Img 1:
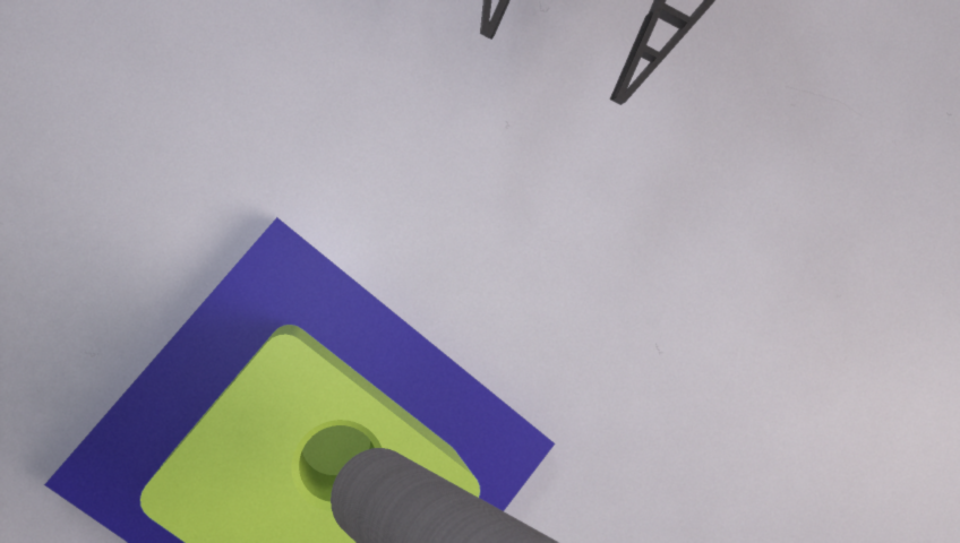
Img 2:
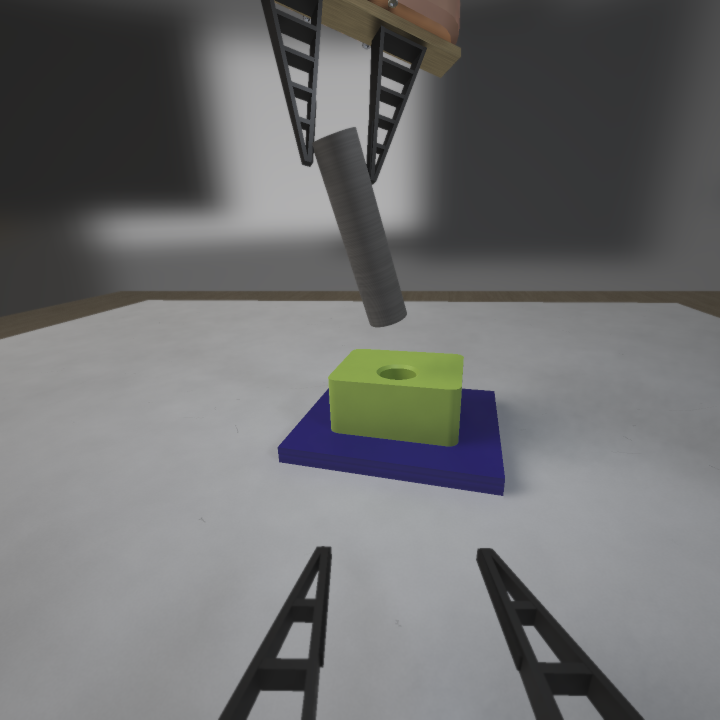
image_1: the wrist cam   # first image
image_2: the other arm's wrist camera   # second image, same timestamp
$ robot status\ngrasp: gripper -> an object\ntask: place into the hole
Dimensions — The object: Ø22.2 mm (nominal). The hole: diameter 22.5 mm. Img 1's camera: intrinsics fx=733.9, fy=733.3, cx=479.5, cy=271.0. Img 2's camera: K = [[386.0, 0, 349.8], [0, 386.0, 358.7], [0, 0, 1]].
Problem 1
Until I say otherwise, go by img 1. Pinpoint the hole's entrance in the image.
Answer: [338, 465]

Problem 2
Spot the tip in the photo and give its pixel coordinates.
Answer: [374, 493]

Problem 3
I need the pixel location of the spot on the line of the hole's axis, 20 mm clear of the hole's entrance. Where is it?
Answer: [340, 485]

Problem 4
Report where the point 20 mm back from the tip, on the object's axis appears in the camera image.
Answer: [408, 517]

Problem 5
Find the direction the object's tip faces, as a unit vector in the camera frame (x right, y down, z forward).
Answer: [-0.50, -0.01, 0.87]

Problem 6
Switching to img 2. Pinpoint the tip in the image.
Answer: [388, 318]

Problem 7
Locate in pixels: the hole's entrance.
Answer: [397, 371]

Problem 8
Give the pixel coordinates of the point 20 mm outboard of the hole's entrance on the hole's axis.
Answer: [398, 340]

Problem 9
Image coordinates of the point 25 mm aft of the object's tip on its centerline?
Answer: [376, 277]

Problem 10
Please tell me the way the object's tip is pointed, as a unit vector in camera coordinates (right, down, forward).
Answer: [0.31, 0.85, 0.42]

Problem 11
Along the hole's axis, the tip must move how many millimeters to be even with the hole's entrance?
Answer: 35.0 mm

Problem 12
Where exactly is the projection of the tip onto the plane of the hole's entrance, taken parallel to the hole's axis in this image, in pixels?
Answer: [388, 374]

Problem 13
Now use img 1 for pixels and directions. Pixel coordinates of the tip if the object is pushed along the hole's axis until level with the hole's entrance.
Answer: [365, 456]

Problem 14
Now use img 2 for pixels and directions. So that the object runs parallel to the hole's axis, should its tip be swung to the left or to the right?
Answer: left

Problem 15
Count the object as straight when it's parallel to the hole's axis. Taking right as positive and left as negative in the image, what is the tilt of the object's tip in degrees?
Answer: 15°

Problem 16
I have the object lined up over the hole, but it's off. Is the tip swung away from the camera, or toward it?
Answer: Away from the camera.

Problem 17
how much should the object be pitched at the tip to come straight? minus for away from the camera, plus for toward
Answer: +9°

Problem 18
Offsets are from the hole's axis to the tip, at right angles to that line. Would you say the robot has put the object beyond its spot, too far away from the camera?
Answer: No
